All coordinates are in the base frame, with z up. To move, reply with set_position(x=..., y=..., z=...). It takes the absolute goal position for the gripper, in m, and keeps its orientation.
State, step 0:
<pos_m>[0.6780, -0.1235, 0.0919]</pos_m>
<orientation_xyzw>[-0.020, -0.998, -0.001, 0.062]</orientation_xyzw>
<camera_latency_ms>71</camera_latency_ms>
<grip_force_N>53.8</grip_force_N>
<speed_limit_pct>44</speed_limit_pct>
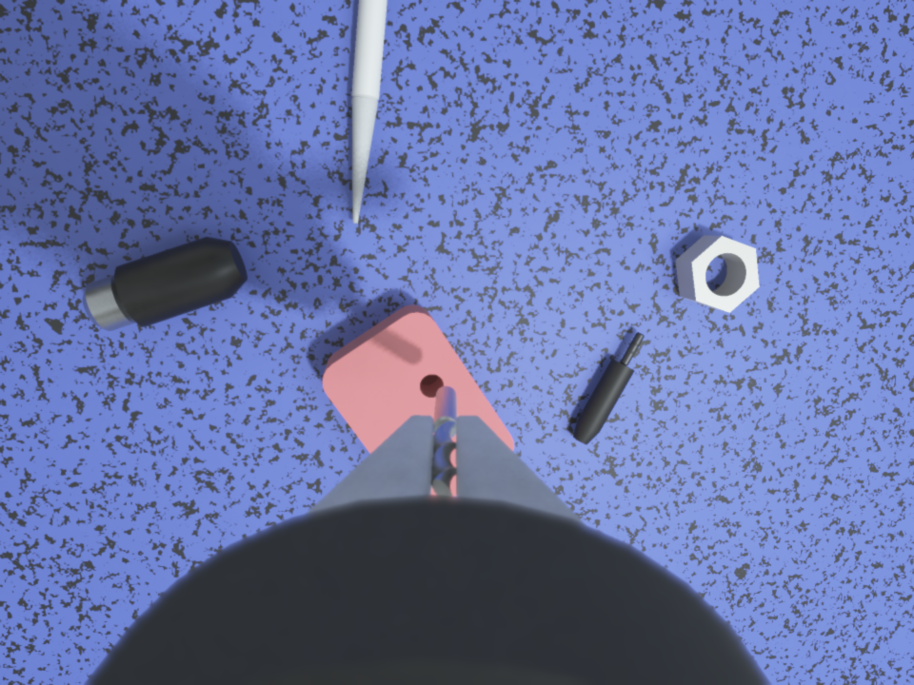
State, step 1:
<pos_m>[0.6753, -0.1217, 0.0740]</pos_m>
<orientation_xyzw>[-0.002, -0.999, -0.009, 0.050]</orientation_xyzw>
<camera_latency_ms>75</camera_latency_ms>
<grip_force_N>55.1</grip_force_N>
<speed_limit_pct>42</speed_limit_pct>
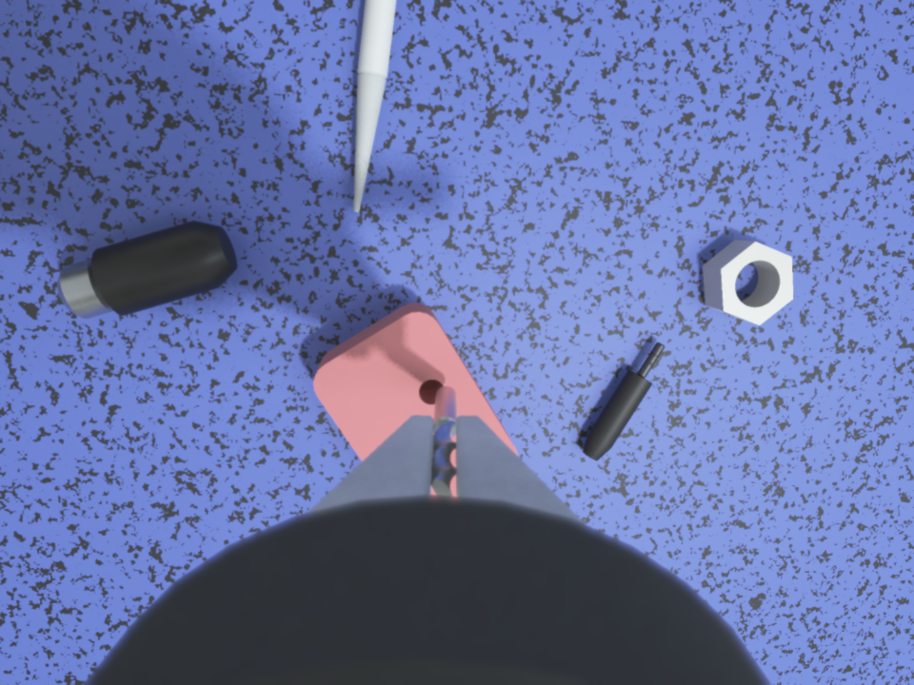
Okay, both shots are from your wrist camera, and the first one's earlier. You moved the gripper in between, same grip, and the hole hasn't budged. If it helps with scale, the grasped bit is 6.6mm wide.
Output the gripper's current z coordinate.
0.0740 m

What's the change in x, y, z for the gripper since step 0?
[-0.0027, 0.0018, -0.0179]
